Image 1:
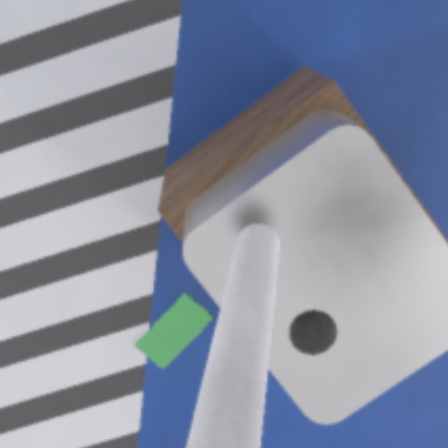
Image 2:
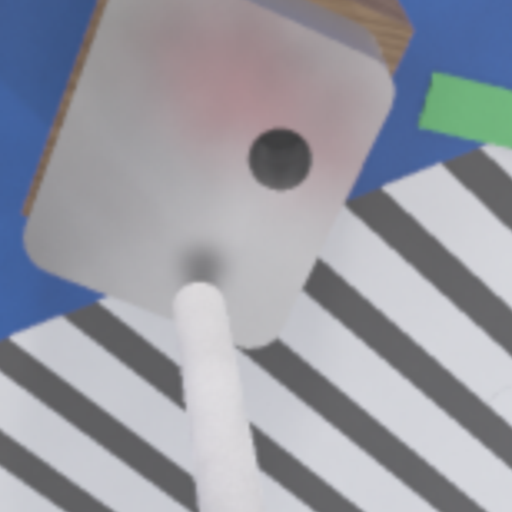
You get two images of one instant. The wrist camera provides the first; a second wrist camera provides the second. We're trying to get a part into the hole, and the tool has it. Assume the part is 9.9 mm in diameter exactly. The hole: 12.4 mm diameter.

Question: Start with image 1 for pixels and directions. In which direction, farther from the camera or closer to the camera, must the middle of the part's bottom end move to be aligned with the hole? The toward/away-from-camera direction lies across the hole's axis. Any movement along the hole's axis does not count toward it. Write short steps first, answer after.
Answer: Image 1: leading end at (258, 243), hole at (313, 332)
Image 2: leading end at (198, 305), hole at (280, 159)
Let g be the gap along the axis, d the offset away from image 1's camera, and s the offset to the right in image 1
s ≈ -5.9 mm
In image 1 it looks -23.2 mm out along the axis: 0.43 g + 0.9 d + 0.03 s = -23.2
In image 2 it looks 27.6 mm out along the axis: 0.29 g - 0.69 d - 0.66 s = 27.6
Solving: g = 9.8 mm, d = -30.2 mm
Answer: Farther

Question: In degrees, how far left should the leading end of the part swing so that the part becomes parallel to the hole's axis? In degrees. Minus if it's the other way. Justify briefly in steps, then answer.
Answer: Leading end at (258, 243)
50 mm back along its center line: (240, 350)
If it were straight, that would be at (282, 333)
The difference has a component of 46.2 px left
At about 5.87 px/mm, that's 46.2 / 5.87 = 7.9 mm
Its back end leans asin(7.9 / 50) = 9° that way, so its leading end points right
Answer: 9

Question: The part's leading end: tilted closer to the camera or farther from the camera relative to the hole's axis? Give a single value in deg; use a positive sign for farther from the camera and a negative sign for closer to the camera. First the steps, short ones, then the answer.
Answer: Leading end at (258, 243)
50 mm back along its center line: (240, 350)
If it were straight, that would be at (282, 333)
The difference has a component of 5.4 px farther from the camera
At about 5.48 px/mm, that's 5.4 / 5.48 = 1.0 mm
Its back end leans asin(1.0 / 50) = 1° that way, so its leading end points closer to the camera
Answer: -1
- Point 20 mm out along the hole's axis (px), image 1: (326, 369)
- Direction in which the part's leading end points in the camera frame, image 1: [0.14, -0.27, 0.95]
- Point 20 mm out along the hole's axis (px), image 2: (281, 193)
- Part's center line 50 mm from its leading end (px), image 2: (223, 456)
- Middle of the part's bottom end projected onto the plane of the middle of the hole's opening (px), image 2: (201, 285)
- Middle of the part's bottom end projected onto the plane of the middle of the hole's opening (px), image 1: (255, 231)
